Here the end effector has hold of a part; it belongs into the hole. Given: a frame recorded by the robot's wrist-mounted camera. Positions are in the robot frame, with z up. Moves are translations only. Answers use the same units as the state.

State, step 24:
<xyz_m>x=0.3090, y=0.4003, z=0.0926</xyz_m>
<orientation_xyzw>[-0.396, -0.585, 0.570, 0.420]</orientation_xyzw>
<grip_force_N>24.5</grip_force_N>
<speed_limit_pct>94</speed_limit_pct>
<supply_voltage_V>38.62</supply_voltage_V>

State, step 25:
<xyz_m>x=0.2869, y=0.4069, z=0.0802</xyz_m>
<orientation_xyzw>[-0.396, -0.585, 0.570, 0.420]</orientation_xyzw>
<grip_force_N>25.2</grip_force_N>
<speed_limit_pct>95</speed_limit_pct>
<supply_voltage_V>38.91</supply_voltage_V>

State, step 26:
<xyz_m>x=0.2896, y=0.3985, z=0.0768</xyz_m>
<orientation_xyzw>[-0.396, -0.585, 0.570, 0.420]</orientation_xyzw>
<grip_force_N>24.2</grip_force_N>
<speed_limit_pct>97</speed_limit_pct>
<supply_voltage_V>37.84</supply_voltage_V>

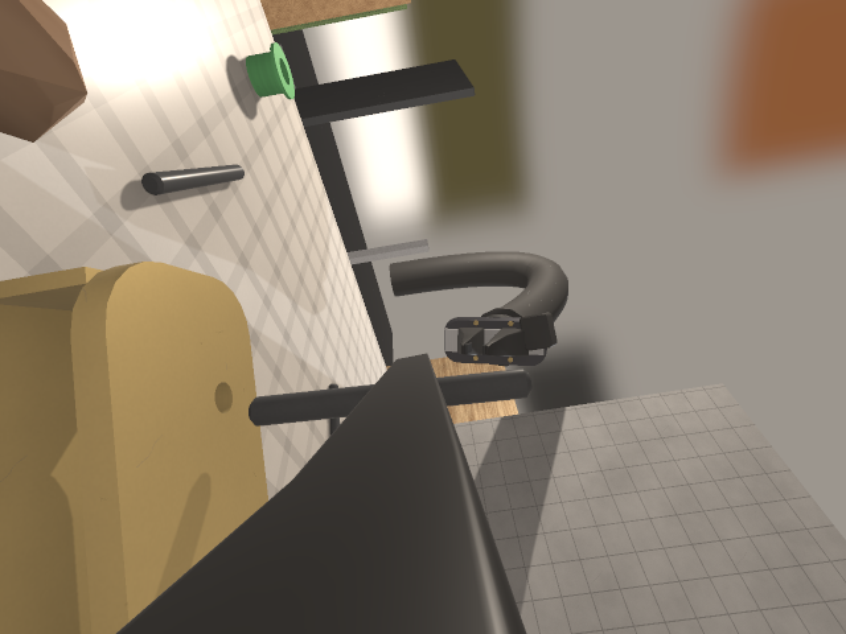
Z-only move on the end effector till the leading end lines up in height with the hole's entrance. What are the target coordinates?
x=0.2896, y=0.3985, z=0.0702
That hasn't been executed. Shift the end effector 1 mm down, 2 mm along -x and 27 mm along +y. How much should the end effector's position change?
x=-0.0020, y=0.0270, z=-0.0010
